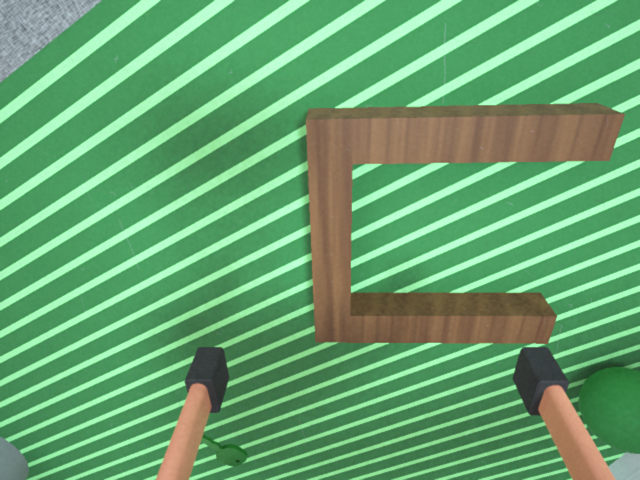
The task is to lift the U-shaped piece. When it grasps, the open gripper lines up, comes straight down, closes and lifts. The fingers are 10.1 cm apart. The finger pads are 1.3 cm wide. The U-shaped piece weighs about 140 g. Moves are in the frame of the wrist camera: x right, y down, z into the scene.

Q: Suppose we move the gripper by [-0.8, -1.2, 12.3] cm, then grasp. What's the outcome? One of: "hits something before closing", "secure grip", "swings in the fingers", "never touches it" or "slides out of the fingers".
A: secure grip
